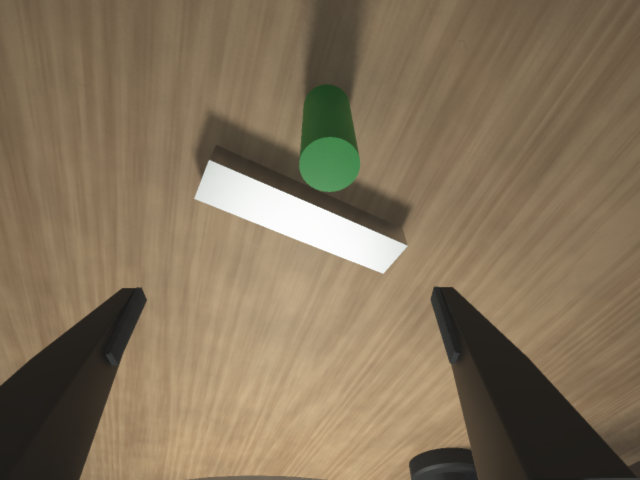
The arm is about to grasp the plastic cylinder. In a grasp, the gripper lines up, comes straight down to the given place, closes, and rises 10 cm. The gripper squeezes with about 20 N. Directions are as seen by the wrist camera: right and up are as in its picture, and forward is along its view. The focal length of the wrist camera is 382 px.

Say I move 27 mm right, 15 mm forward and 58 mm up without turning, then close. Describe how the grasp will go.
It slips out as the fingers close.
